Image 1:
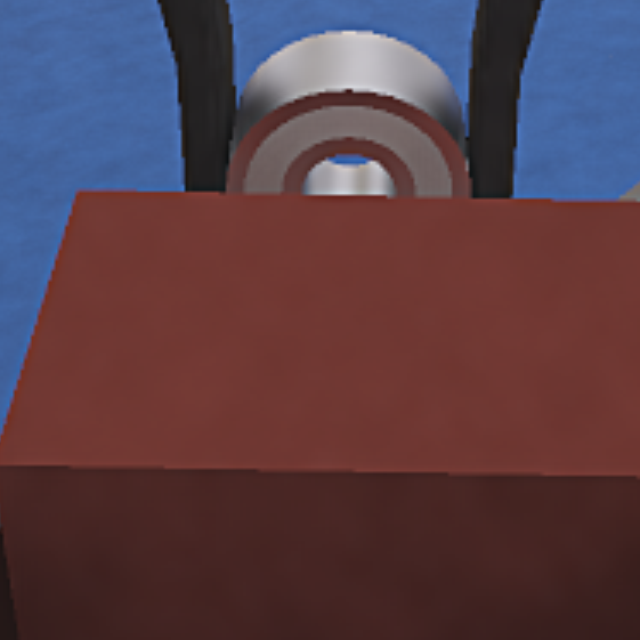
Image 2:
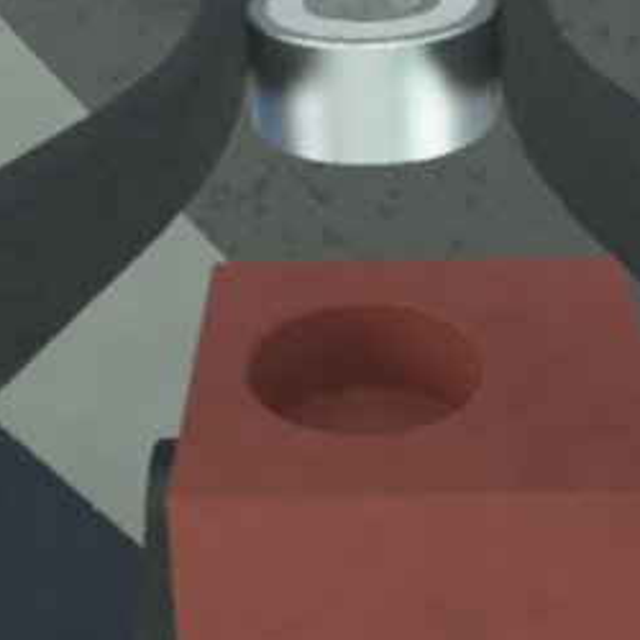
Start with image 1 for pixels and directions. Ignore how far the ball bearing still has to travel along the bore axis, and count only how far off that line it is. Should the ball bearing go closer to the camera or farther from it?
Farther
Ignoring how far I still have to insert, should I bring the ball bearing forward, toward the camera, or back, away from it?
I should bring it back.
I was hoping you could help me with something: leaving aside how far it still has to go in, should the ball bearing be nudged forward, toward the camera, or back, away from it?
back
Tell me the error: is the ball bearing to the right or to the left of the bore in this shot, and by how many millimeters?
To the right, 1 millimeter
